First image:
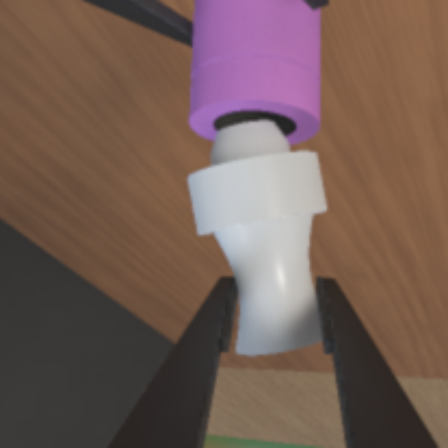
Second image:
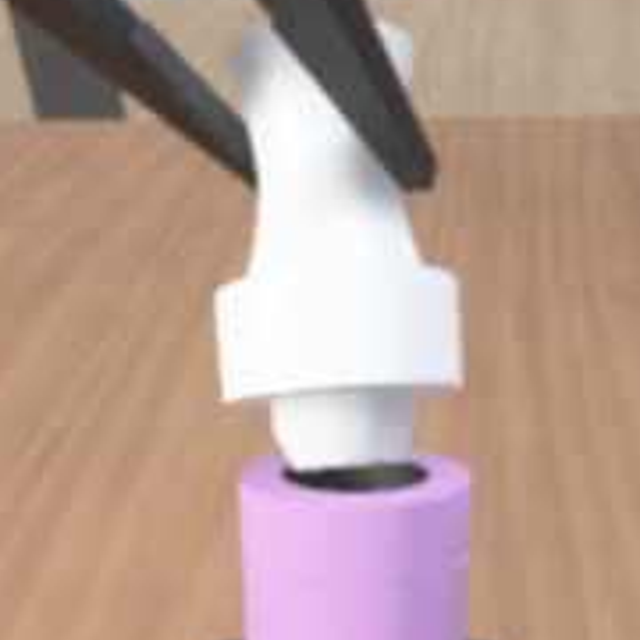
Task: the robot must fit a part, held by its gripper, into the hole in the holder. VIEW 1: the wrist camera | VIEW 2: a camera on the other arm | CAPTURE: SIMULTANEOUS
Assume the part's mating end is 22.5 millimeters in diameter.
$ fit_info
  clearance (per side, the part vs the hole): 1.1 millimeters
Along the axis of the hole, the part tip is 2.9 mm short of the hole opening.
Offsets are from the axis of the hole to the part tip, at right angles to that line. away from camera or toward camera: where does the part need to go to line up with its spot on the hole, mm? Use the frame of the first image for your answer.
away from camera, 5.3 mm
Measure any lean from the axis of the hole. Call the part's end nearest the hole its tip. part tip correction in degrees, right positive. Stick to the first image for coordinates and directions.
12.1
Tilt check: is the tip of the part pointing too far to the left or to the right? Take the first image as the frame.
left
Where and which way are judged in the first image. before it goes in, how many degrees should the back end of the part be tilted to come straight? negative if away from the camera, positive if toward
+9.4°
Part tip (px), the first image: [245, 129]
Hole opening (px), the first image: [254, 126]
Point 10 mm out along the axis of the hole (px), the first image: [254, 159]
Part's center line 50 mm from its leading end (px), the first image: [278, 304]
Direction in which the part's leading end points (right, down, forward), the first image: [-0.19, -0.98, -0.01]
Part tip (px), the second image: [348, 465]
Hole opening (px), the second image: [355, 473]
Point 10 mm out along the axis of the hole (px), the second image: [355, 412]
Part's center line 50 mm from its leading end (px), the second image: [325, 134]
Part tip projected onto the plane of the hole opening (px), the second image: [348, 483]
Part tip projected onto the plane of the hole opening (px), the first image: [245, 119]
